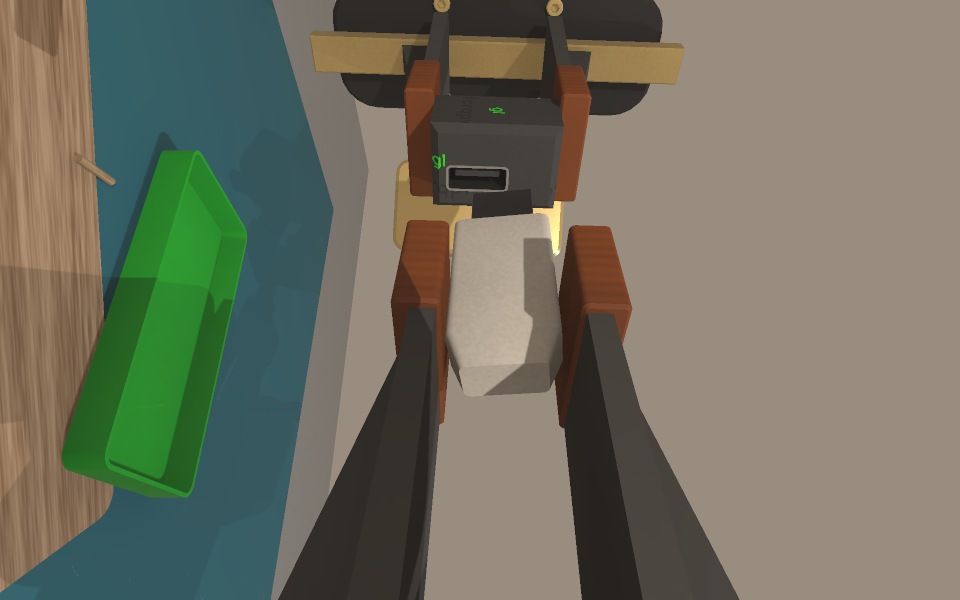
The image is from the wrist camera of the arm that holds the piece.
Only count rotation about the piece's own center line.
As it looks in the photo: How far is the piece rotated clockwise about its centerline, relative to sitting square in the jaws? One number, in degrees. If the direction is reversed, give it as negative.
-8
